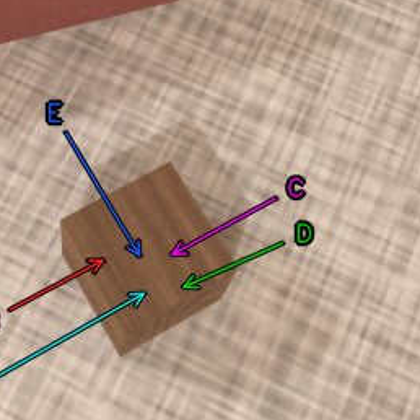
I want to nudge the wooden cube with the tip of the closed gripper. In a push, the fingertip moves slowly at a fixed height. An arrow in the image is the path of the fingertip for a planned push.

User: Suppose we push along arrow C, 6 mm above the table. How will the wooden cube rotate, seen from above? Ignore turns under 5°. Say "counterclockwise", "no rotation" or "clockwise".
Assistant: no rotation

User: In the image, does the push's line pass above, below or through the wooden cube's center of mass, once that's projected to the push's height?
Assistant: Through it

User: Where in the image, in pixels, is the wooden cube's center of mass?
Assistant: [144, 261]

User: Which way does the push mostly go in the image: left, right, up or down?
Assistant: left
